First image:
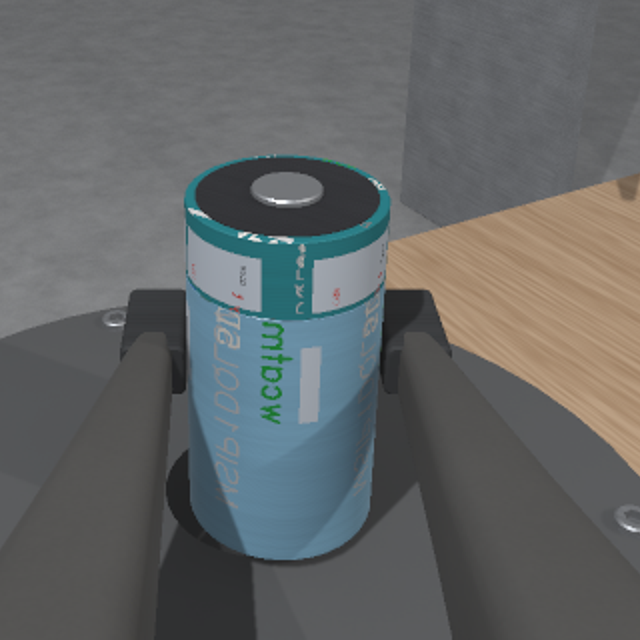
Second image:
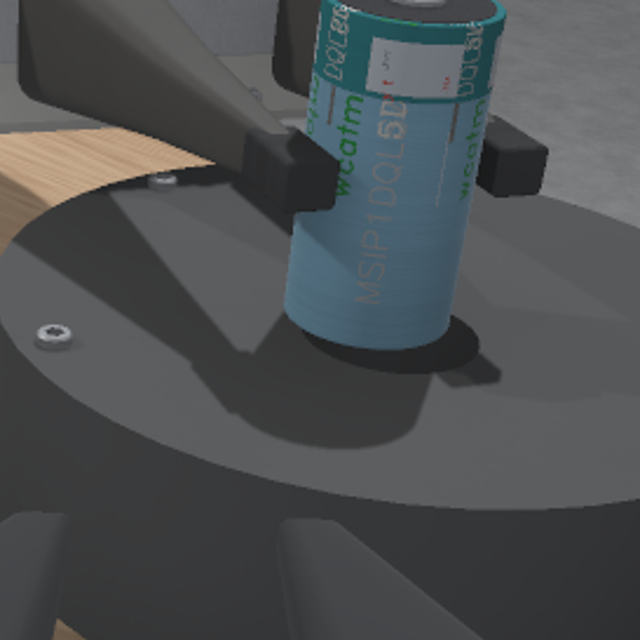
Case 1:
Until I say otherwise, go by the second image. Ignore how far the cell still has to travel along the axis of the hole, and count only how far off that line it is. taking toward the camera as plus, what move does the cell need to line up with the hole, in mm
+2.3 mm
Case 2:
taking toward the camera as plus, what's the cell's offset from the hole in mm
-2.3 mm
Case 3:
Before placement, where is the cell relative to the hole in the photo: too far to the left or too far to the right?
It's too far to the left.
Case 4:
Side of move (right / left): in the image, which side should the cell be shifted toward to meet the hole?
Right
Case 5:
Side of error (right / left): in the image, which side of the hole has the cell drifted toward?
Left
